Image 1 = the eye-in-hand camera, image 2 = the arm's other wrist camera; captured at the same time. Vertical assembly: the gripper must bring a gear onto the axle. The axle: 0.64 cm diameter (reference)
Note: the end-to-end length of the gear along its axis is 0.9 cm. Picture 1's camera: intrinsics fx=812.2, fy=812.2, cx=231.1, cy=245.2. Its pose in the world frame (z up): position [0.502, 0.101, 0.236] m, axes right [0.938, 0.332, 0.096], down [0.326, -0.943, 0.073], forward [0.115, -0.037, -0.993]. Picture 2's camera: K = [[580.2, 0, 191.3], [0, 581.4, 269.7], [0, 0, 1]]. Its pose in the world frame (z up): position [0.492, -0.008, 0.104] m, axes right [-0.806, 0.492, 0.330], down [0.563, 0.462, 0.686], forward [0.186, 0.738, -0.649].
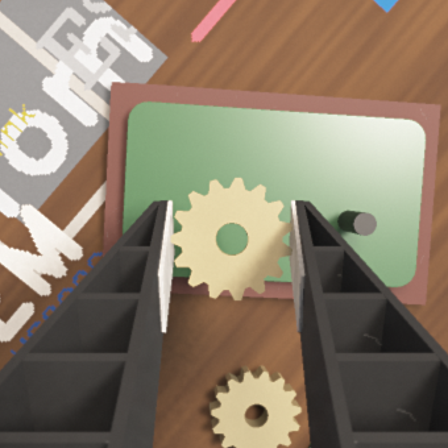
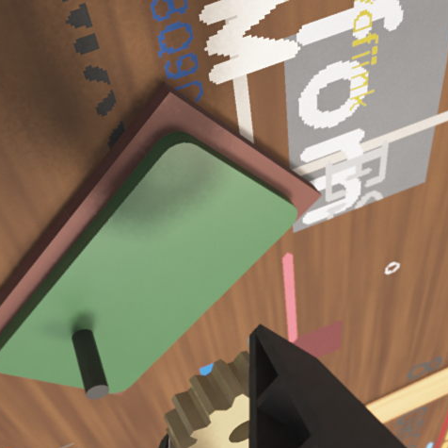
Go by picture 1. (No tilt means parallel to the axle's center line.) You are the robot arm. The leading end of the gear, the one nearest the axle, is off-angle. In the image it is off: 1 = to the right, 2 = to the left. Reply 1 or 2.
1
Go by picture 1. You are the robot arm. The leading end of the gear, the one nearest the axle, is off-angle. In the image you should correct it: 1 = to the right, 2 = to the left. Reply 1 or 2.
2
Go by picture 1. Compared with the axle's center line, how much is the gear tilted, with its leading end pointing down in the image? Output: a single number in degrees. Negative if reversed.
3
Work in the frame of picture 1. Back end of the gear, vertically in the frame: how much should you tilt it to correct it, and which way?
3°, down
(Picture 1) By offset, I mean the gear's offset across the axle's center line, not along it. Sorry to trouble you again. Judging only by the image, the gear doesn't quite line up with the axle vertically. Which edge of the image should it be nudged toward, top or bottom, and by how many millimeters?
Top, 2 mm
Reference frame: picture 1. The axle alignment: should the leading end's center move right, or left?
Right
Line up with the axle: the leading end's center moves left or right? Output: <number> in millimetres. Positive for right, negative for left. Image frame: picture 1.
40
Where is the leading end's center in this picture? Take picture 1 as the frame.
[231, 238]
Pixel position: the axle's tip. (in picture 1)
[365, 224]
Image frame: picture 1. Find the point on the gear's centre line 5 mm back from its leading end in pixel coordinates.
[231, 239]
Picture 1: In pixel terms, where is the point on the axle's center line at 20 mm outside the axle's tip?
[386, 227]
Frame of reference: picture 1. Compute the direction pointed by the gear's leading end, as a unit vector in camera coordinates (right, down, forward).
[0.00, -0.02, 1.00]
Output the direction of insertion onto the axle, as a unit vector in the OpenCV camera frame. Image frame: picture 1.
[-0.10, -0.07, 0.99]
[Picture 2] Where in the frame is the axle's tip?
[97, 392]
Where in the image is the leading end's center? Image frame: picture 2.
[225, 397]
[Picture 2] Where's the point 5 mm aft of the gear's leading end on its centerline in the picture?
[236, 416]
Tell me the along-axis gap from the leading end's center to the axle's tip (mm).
30
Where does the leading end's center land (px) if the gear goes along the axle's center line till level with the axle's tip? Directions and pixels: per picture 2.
[178, 292]
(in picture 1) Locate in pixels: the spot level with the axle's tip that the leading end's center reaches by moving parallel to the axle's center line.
[221, 231]
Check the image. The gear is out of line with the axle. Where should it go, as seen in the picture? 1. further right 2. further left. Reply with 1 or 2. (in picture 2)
2
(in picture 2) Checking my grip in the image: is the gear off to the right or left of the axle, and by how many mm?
Right, 28 mm
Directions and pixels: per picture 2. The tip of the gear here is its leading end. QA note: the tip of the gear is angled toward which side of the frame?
Left
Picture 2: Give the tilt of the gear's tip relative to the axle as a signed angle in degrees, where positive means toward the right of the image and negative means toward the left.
-6°
